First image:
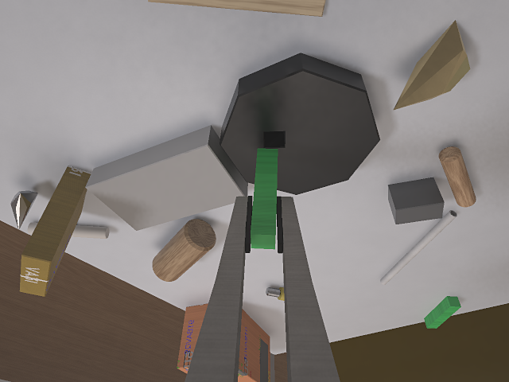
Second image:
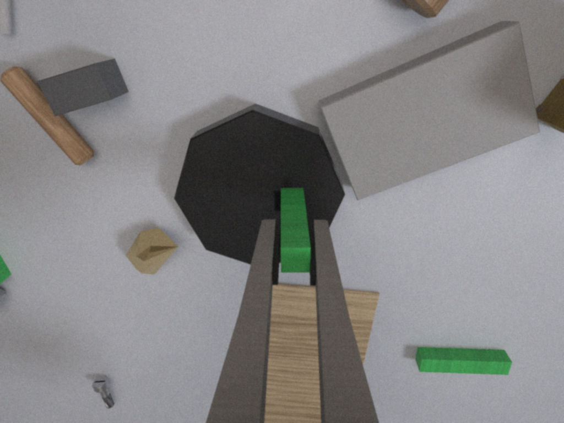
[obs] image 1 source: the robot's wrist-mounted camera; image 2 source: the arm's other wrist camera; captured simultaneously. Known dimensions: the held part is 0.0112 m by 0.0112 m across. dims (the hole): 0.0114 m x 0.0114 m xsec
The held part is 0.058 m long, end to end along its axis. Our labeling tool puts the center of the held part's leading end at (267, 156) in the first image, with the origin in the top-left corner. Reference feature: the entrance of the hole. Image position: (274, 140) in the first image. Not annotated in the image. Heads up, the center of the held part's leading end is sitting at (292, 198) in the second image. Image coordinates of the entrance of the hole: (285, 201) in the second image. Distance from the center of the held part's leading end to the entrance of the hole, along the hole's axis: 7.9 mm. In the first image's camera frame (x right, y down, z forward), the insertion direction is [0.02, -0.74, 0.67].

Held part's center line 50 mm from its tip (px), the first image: (263, 228)
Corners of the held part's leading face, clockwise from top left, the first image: (257, 148), (277, 148), (277, 163), (257, 163)

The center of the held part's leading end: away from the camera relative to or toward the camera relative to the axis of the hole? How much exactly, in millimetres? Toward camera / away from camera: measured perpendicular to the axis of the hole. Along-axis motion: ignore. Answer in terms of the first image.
Away, 5 mm

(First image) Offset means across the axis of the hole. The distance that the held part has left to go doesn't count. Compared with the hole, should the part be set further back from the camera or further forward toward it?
Further forward

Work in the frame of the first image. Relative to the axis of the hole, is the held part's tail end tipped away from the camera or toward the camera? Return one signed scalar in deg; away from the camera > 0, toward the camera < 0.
-0.8

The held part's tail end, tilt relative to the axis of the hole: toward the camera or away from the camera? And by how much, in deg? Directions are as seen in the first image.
Toward, 0.8 degrees

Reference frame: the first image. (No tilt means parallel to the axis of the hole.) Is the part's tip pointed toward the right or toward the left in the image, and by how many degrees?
Toward the right, 2.3°

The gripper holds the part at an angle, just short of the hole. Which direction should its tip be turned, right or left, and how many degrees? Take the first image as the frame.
Left, 2.3 degrees

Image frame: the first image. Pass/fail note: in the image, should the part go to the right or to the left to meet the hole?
To the right

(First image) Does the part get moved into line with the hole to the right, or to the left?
right
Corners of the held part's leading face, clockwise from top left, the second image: (280, 188), (303, 188), (302, 208), (281, 208)
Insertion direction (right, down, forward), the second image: [0.04, -0.43, 0.90]
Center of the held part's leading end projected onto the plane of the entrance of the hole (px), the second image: (292, 192)
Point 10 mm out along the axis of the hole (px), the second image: (284, 209)
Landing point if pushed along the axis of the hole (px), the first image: (267, 146)
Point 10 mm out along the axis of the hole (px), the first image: (274, 151)
